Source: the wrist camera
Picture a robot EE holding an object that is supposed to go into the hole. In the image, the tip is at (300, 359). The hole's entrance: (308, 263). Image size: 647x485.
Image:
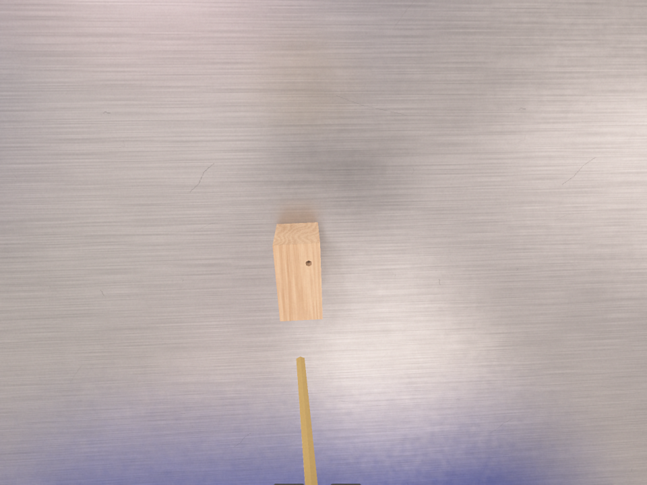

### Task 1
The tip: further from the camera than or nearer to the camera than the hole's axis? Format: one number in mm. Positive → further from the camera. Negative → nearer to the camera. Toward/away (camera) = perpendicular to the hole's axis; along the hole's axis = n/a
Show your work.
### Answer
Tip at (300, 359), hole at (308, 263)
Gap along the axis ≈ 76.3 mm
Pushed straight in, it lands at (301, 261)
Its miss has a component of 2.2 px nearer to the camera
Scale that way ≈ 1.57 px/mm
Offset = 2.2 / 1.57 = 1.4 mm
So: -1.4
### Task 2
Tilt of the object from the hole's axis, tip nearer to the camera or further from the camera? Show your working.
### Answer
Tip at (300, 359)
30 mm back along its center line: (307, 435)
If it were straight, that would be at (299, 438)
The difference has a component of 2.3 px nearer to the camera
At about 2.43 px/mm, that's 2.3 / 2.43 = 0.9 mm
Its rear end leans asin(0.9 / 30) = 2° that way, so its tip points further from the camera
So: Further
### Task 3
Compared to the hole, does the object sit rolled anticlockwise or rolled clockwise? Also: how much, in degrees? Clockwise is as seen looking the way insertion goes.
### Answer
Unclear from this view: somewhere between 34 degrees clockwise and 10 degrees anticlockwise. A closer look or another angle would help.
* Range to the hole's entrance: 19.2 cm
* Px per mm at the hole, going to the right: 1.8
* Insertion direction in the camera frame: [-0.05, -0.41, 0.91]
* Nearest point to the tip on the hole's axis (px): (311, 362)
